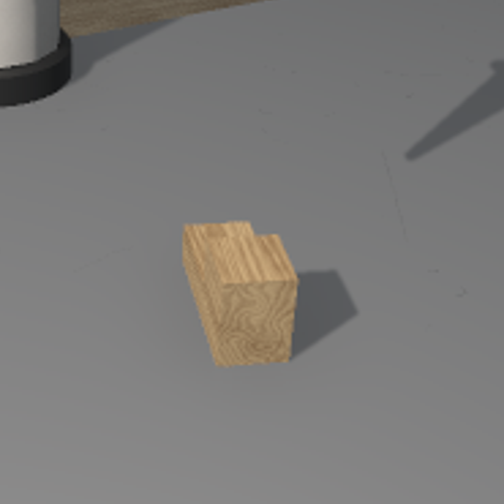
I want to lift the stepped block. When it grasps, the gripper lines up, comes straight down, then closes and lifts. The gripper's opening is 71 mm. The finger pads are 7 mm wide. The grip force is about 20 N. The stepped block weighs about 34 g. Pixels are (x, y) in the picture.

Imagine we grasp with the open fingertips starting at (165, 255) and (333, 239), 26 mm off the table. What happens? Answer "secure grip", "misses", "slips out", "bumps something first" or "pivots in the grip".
misses
